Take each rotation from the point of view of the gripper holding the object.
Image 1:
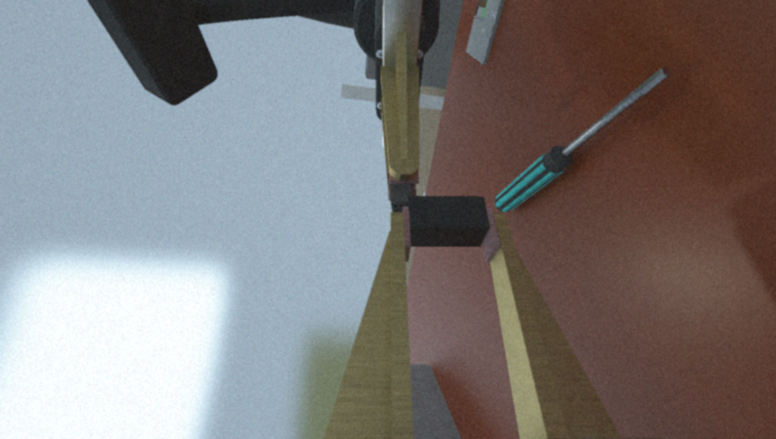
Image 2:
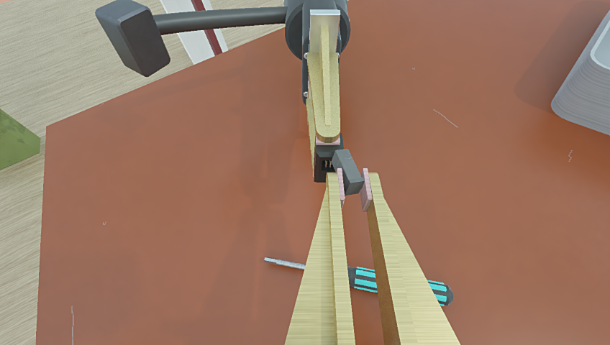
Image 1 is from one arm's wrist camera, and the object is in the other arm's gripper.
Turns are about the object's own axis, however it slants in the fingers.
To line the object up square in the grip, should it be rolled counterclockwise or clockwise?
counterclockwise

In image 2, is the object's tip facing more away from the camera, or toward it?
away

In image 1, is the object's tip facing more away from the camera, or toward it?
toward

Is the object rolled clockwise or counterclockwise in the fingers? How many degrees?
clockwise, 8°
